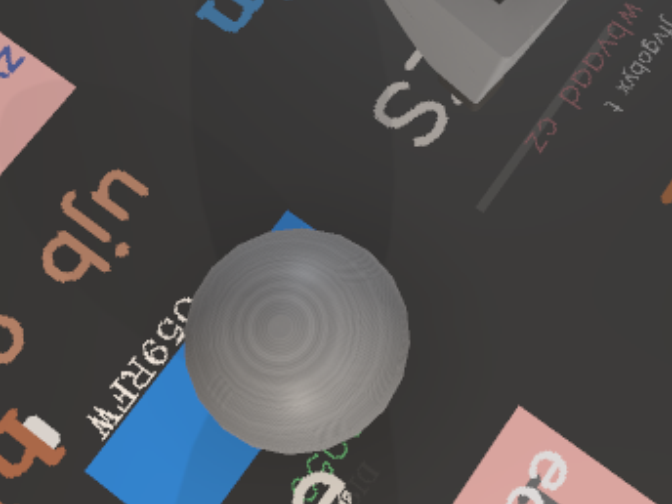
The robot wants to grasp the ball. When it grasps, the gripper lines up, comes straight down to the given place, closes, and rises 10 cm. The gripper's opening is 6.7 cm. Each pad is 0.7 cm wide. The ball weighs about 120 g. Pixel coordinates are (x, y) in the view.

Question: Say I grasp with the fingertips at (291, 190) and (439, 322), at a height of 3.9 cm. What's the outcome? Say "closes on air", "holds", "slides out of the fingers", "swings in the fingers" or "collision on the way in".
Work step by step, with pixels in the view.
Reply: Way in: clear.
The fingers overlap it by 1.6 cm from their tips.
They meet a corner or a slope.
That's too steep for friction to hold.
Answer: slides out of the fingers
